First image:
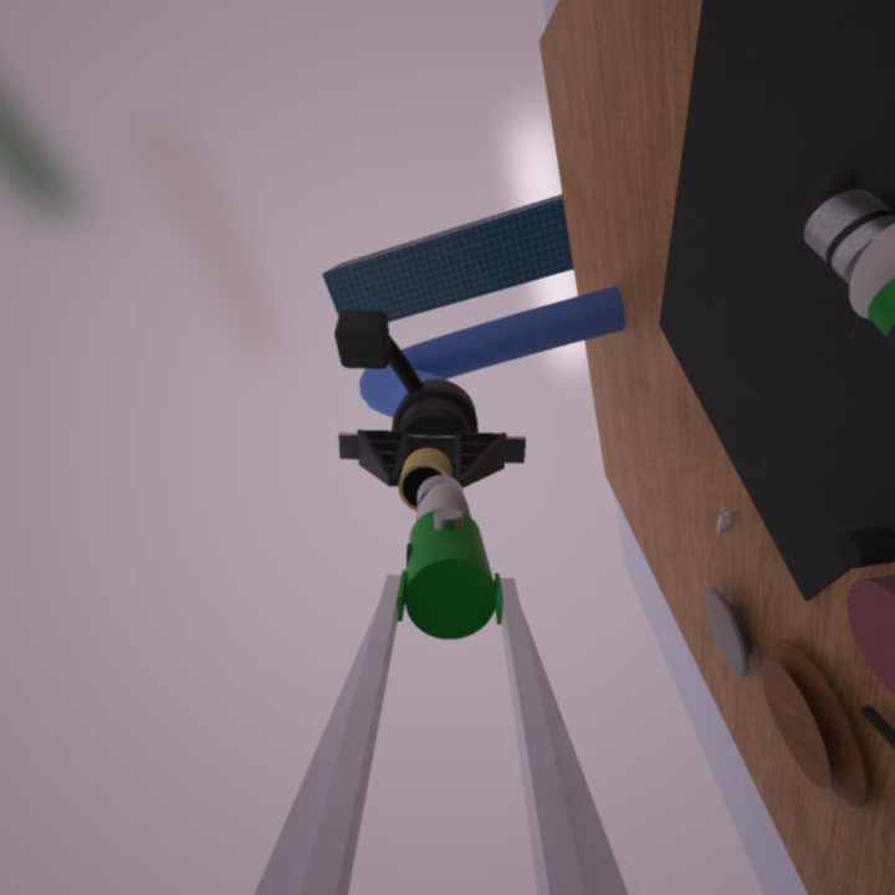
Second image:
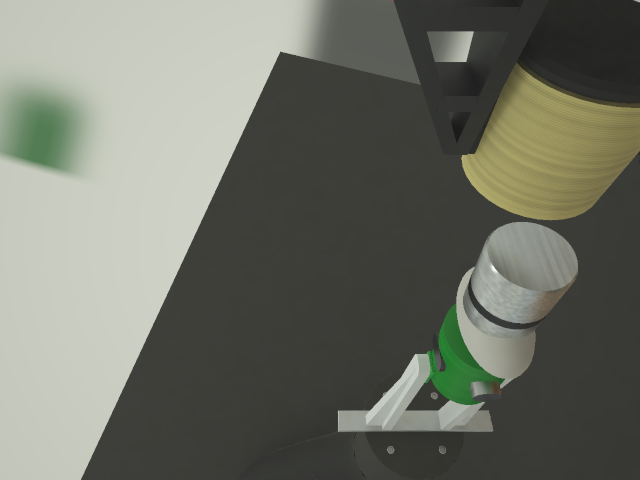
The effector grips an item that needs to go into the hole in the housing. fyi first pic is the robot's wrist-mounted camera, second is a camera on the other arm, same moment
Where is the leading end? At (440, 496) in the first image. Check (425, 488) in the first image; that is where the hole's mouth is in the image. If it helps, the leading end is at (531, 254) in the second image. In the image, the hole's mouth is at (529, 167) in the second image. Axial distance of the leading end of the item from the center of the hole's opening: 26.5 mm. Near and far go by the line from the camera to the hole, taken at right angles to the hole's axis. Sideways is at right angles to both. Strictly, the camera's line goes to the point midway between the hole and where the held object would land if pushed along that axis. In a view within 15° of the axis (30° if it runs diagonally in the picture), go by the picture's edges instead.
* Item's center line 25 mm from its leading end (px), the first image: (442, 516)
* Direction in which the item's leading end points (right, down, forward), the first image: [-0.05, -0.26, 0.96]
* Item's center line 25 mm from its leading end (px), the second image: (505, 299)
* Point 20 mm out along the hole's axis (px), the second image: (498, 220)
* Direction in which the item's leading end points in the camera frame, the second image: [-0.07, -0.60, -0.80]
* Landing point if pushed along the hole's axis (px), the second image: (582, 188)
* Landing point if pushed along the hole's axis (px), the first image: (442, 477)
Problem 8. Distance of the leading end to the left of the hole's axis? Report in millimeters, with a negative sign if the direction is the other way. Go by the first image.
-8.9
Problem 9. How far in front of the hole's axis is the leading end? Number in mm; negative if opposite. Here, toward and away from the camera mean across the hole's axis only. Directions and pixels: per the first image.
7.6
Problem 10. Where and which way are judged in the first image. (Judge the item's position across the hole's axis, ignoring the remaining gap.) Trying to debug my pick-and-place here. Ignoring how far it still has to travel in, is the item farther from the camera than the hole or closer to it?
Closer
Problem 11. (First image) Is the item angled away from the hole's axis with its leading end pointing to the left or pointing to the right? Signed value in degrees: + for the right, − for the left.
-4
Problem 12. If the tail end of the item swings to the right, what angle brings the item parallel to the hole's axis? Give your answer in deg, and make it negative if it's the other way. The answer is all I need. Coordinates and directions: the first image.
-4
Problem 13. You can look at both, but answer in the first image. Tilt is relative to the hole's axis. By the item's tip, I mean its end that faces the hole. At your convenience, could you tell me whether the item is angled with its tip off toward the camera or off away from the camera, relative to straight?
Away
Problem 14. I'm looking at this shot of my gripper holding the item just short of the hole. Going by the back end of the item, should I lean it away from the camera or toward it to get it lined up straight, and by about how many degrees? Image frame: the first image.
Away from the camera, 3°
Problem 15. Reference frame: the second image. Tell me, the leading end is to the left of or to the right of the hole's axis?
Right
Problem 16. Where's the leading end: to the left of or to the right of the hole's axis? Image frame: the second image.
Right
